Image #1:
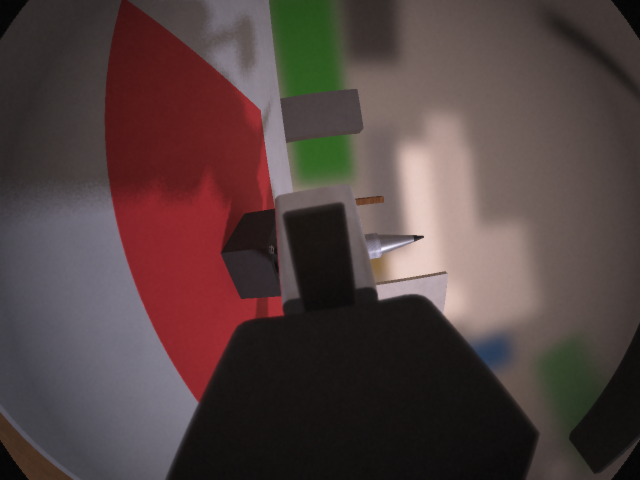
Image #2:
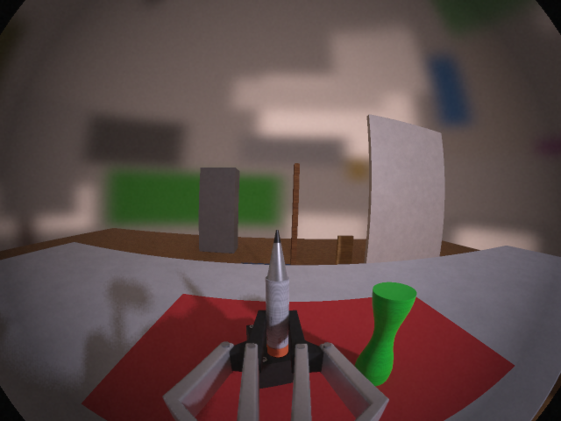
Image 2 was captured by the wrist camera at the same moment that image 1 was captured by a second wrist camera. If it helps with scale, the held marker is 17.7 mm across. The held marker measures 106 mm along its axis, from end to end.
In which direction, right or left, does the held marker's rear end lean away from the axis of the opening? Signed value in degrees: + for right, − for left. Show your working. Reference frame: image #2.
Leading end at [277, 351]
50 mm back along its center line: [277, 302]
If it were straight, that would be at [279, 303]
The difference has a component of 2.2 px left
At about 1.32 px/mm, that's 2.2 / 1.32 = 1.7 mm
Its rear end leans asin(1.7 / 50) = 2° that way, so its leading end points right
So: -2
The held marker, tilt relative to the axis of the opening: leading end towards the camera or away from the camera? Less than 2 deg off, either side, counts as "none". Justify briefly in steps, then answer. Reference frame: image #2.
If it were straight, the held marker would be seen about 48° from end-on
It's seen about 51° from end-on
Its rear end leans 51 - 48 = 3° away from the camera, so its leading end points towards the camera
So: towards
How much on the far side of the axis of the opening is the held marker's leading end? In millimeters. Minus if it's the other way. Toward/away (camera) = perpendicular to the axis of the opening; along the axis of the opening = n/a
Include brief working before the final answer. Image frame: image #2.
Image #2: leading end at [277, 351], opening at [278, 350]
Image #1: leading end at [280, 261], opening at [277, 259]
Let g be the gap along the axis, d the offset away from image #2's camera, and s the offset to the right in image #2
s ≈ -0.4 mm
In image #2 it looks -1.0 mm out along the axis: 0.75 g + 0.66 d = -1.0
In image #1 it looks 1.9 mm out along the axis: 0.97 g + 0.24 d + 0.07 s = 1.9
Solving: g = 3.3 mm, d = -5.2 mm
So: -5.2
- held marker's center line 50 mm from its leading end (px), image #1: [350, 249]
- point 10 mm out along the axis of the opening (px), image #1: [290, 258]
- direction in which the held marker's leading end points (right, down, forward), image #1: [-0.99, 0.16, 0.02]
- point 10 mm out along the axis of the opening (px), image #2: [278, 342]
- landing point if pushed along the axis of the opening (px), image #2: [277, 354]
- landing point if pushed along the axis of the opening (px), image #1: [275, 261]
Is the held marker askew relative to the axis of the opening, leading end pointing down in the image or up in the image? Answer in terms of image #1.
down
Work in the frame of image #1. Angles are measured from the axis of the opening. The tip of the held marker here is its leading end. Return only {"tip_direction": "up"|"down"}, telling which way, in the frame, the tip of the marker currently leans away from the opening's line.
{"tip_direction": "down"}
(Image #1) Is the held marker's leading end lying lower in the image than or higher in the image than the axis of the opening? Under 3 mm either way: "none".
none
